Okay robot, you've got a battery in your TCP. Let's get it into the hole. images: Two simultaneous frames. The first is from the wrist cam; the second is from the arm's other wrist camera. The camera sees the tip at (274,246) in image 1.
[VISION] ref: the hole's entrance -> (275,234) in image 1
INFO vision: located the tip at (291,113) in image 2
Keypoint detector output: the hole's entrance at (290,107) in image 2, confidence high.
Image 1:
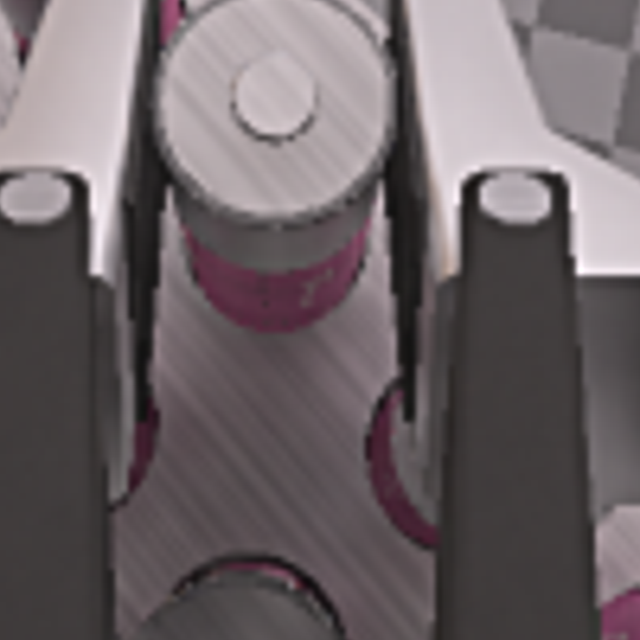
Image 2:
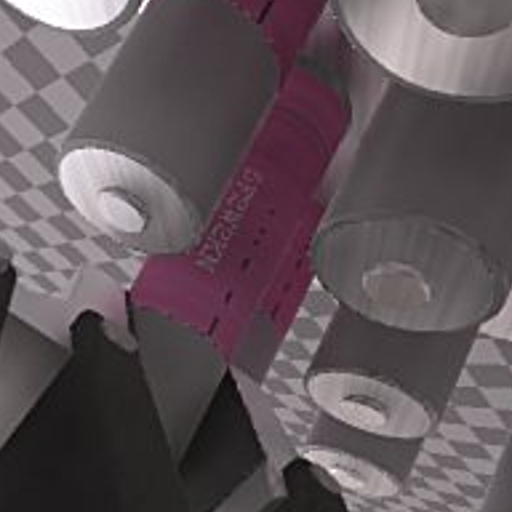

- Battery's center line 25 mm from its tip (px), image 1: (274,203)
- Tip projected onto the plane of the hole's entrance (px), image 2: (297,102)
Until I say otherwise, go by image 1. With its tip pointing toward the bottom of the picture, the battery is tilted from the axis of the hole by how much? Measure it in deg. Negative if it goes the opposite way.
0
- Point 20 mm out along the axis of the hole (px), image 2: (239,204)
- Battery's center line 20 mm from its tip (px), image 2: (239,212)
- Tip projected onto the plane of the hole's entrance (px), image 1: (274,249)
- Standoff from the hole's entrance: 2 mm
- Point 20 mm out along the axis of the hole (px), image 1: (275,199)
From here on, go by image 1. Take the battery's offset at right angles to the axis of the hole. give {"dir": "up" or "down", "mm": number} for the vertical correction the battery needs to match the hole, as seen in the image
{"dir": "up", "mm": 2}
